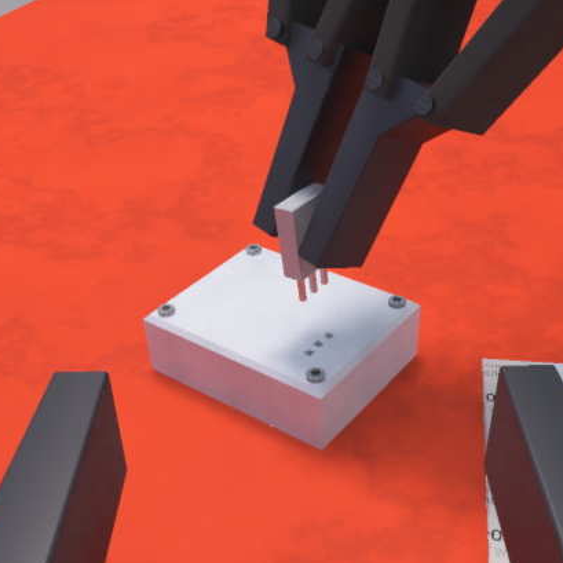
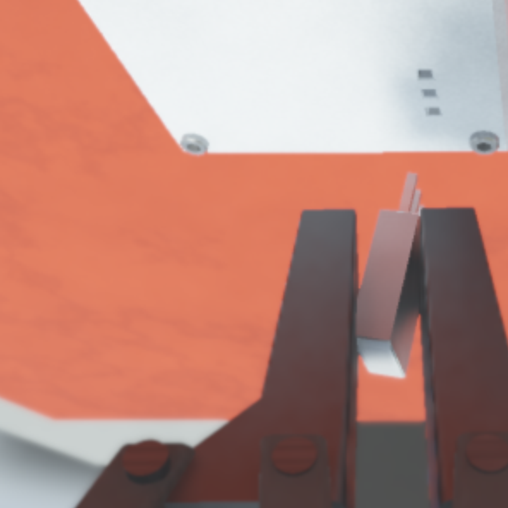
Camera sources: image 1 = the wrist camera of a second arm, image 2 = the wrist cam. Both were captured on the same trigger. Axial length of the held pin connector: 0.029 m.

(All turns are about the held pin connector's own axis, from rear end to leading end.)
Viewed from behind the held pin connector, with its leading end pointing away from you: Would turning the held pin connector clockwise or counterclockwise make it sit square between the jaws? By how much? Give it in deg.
Clockwise, 9 degrees
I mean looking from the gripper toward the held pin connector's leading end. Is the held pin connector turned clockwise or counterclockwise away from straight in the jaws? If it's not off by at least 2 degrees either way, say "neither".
Counterclockwise
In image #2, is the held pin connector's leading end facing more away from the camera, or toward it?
Away
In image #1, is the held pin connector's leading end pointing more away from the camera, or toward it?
Away
